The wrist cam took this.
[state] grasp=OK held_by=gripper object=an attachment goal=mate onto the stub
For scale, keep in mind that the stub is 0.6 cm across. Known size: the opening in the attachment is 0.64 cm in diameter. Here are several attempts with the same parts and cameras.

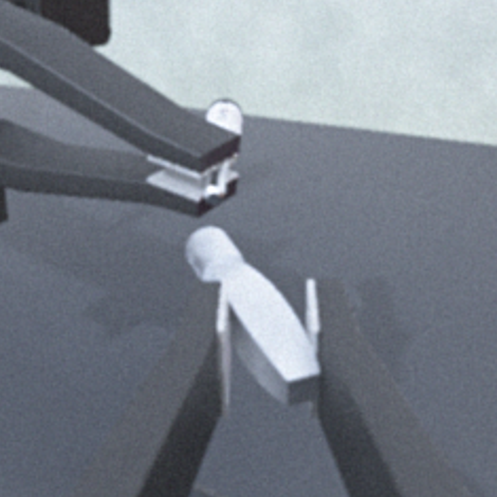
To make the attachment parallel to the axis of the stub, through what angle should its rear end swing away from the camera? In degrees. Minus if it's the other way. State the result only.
+3

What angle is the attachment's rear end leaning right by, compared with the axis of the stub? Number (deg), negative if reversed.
+21
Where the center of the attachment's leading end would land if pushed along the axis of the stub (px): (213, 197)

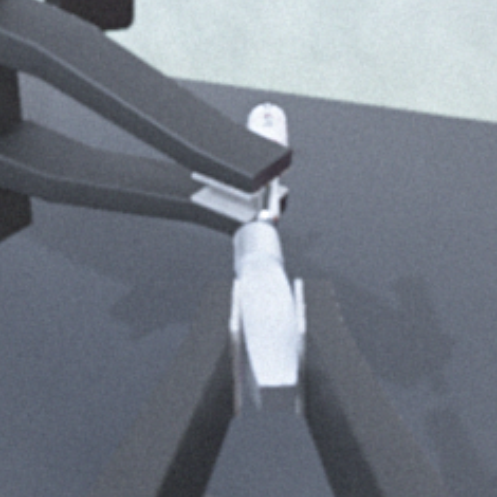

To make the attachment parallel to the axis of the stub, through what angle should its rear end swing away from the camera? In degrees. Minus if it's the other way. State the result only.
+2

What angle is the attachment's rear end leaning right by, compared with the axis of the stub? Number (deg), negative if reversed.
+4
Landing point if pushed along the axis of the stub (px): (256, 223)

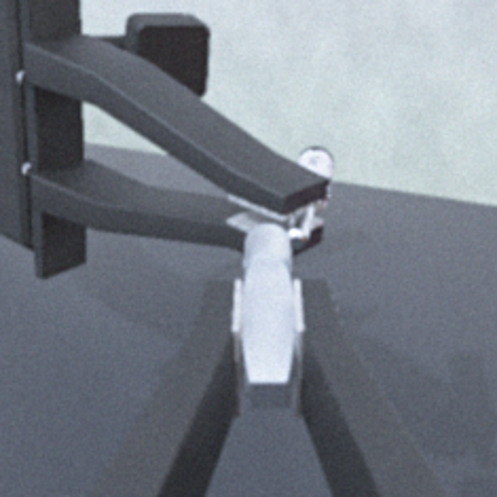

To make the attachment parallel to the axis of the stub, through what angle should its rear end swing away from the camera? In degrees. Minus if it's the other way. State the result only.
-4

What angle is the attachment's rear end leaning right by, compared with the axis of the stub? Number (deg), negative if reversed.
+9
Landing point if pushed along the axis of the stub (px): (271, 233)

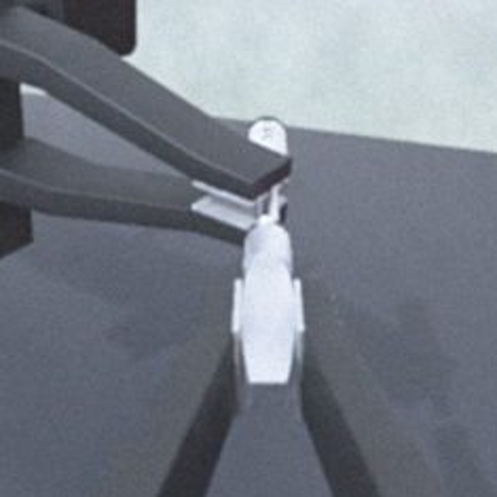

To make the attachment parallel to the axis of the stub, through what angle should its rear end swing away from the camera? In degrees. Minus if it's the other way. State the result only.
0

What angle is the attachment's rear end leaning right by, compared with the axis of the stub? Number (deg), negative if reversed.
0
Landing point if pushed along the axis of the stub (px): (267, 228)

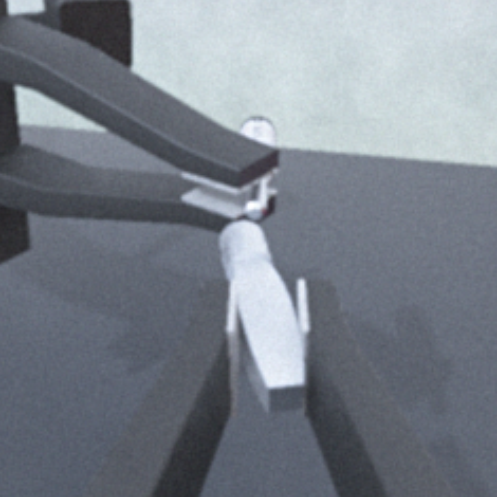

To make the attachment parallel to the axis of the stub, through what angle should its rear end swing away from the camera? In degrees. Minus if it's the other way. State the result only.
-4

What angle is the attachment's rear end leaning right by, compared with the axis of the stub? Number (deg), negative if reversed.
+10
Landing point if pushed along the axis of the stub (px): (242, 219)

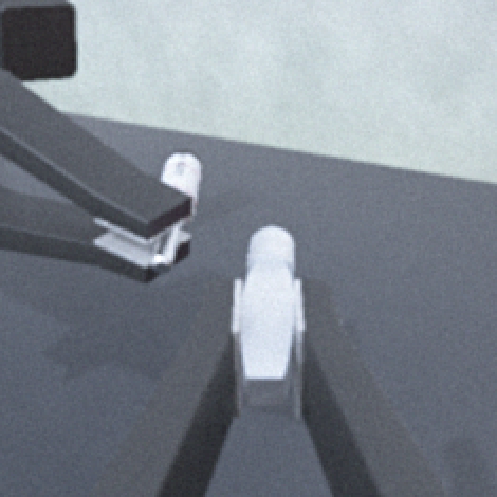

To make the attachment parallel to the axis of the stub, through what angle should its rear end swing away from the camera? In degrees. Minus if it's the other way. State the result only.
+2

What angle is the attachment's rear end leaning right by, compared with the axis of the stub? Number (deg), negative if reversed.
-2
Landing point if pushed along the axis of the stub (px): (271, 230)

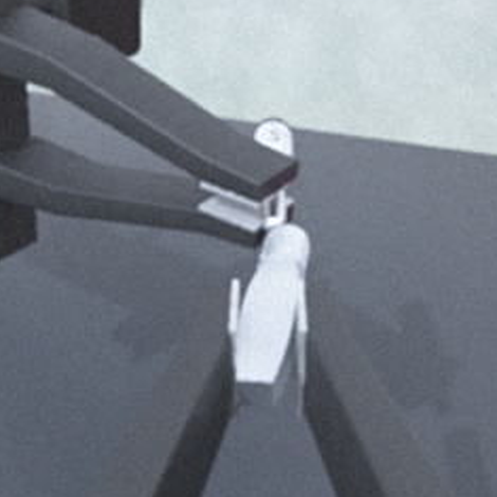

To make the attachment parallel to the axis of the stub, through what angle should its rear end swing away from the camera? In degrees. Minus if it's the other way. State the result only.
+1

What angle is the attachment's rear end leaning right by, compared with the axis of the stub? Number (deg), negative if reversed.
-7
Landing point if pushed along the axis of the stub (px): (286, 227)

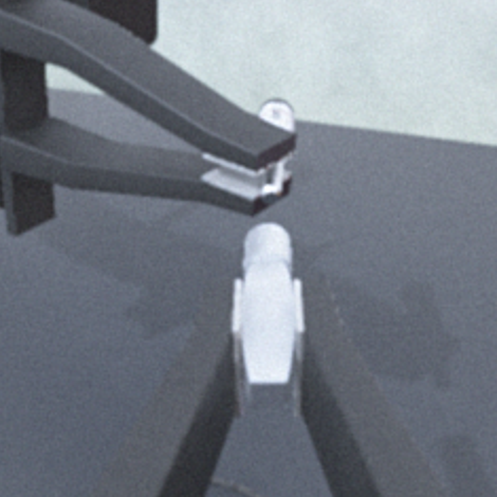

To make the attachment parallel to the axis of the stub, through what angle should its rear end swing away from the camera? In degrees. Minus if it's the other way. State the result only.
0

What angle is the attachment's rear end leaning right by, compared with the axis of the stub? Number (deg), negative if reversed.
+2
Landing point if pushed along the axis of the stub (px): (270, 200)
